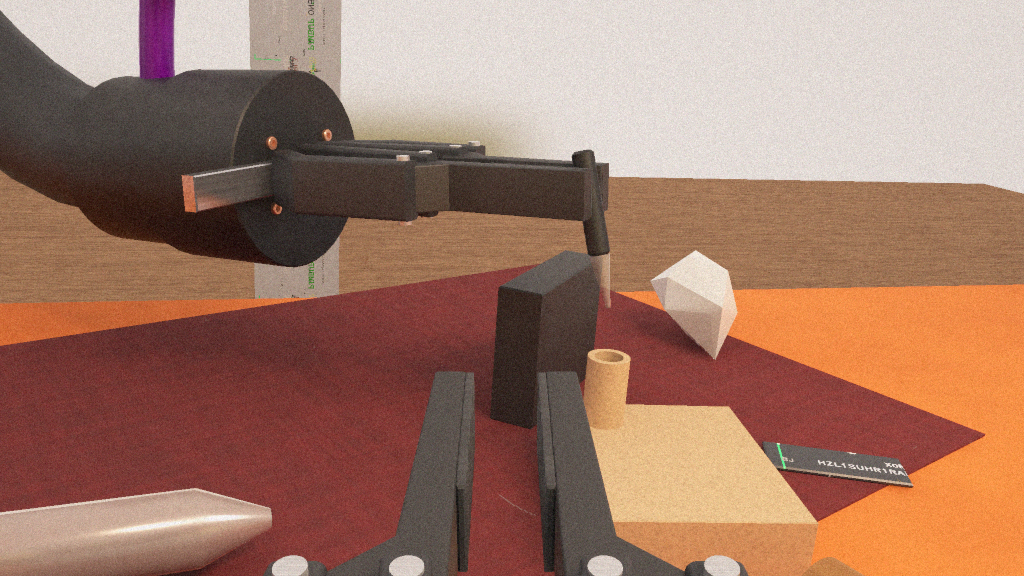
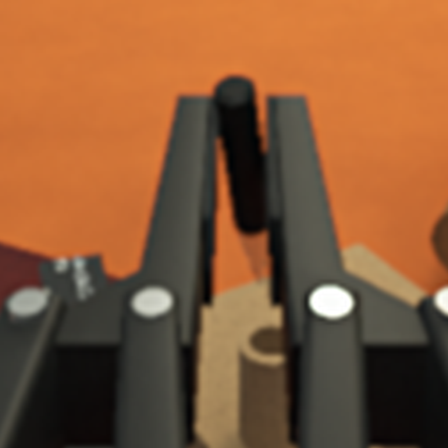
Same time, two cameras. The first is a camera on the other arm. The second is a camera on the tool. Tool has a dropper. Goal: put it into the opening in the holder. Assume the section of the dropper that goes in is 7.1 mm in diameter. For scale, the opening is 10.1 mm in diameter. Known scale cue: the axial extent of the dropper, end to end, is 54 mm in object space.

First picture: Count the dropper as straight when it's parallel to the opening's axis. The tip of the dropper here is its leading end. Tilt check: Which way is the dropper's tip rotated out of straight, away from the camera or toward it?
The tip is rotated 11.0° toward the camera.
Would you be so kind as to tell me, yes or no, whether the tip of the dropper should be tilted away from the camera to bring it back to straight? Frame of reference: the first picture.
Yes
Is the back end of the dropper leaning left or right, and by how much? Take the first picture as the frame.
Left, 15.2°
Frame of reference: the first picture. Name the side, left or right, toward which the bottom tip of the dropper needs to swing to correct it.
left
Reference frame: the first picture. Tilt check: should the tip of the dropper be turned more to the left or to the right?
left
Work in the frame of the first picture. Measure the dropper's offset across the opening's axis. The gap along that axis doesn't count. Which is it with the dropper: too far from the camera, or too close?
Too far from the camera, 3.4 mm.
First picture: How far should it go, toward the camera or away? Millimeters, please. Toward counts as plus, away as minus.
+3.4 mm
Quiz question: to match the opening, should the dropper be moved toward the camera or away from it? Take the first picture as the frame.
Toward it
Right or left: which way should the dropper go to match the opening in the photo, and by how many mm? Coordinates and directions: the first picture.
Right, 2.0 mm
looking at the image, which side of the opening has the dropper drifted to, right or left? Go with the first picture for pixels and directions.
left
